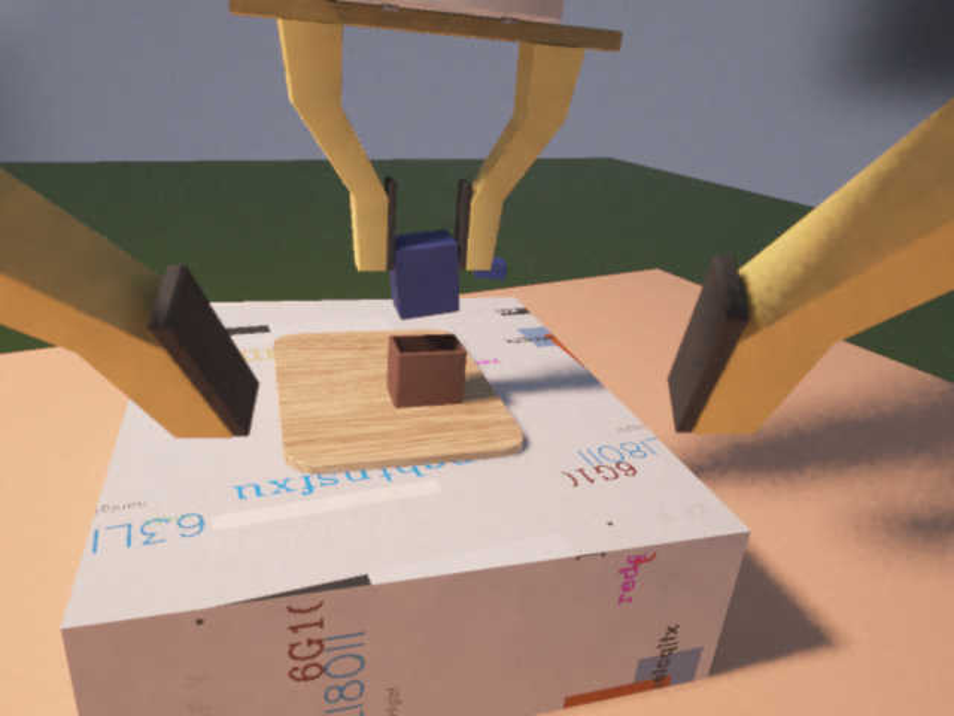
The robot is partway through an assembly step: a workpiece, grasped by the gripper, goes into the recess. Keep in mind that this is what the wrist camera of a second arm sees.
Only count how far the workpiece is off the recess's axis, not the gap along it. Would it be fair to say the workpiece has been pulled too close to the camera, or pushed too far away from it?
pushed

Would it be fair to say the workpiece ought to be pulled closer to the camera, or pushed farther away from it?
pulled

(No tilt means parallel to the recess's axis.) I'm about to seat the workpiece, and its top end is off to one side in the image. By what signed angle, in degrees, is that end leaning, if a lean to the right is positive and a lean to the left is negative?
-6°

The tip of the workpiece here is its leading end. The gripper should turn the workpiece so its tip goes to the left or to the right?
So the tip goes to the left.

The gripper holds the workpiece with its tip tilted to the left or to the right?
The tip is tilted to the right.

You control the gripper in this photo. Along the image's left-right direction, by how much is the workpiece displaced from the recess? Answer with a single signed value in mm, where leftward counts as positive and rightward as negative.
+1.2 mm

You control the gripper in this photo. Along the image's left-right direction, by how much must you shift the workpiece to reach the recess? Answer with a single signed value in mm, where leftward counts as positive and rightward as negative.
-1.2 mm

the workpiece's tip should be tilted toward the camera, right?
yes
